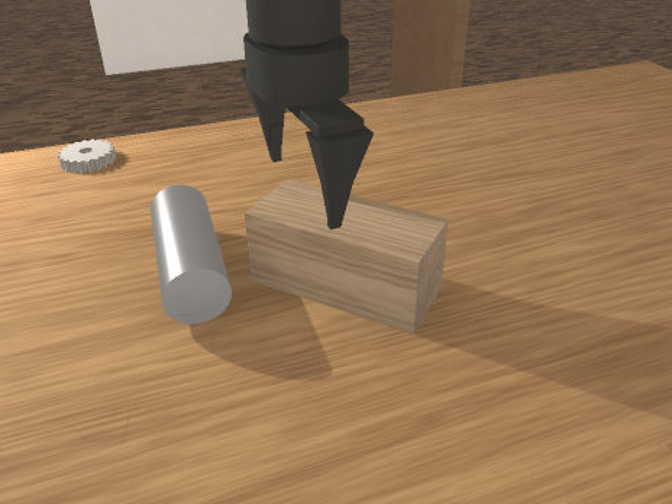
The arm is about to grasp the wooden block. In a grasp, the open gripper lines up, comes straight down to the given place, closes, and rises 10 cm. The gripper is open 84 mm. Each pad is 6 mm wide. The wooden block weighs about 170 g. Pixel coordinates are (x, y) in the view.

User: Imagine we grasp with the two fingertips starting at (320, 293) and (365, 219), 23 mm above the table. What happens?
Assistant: It's held firmly, and lifts cleanly.
